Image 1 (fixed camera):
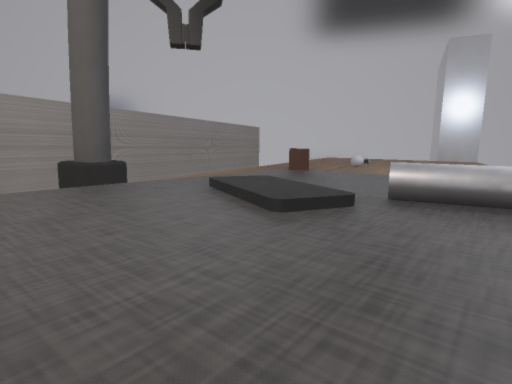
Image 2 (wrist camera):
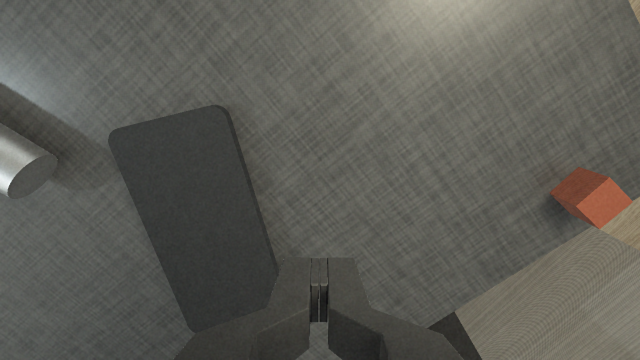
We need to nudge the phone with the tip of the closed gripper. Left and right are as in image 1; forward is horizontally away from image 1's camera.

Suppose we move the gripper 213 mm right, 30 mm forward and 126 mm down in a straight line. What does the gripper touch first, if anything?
The solid steel rod
